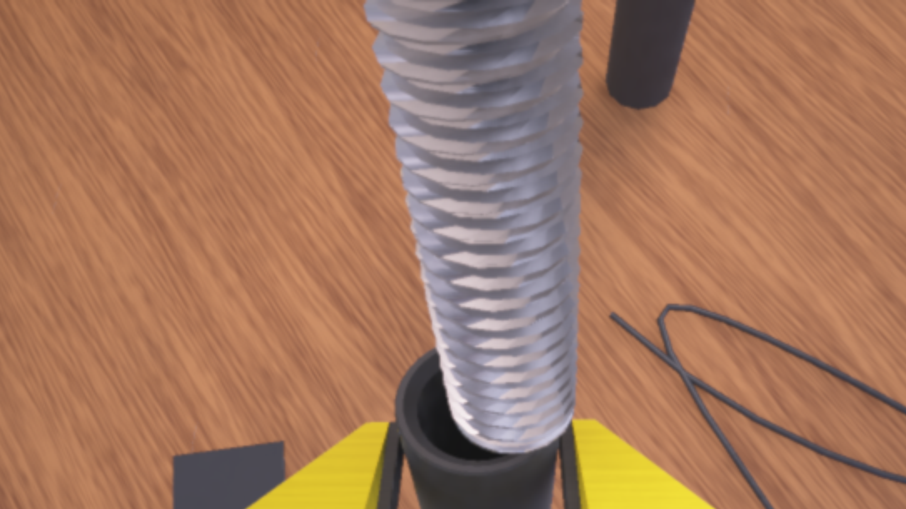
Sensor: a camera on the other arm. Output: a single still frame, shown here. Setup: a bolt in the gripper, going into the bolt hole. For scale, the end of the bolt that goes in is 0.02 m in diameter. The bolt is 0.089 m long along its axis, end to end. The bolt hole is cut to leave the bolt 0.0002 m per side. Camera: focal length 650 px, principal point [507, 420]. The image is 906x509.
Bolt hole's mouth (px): [478, 399]
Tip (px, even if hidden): [513, 405]
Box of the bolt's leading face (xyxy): [457, 364, 570, 452]
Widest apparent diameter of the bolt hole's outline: 126 px
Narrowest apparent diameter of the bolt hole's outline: 103 px
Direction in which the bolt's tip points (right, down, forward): [0.07, 0.61, 0.79]
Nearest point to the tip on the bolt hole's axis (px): [478, 395]
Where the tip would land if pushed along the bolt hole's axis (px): [513, 409]
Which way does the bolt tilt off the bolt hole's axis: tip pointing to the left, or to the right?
Right
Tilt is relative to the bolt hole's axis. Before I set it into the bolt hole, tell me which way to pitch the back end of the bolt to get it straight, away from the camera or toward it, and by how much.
Toward the camera by 5°
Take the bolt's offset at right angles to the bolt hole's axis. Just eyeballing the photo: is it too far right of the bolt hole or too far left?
It's too far right.
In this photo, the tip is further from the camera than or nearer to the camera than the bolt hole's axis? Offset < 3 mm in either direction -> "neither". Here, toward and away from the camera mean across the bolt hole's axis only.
neither
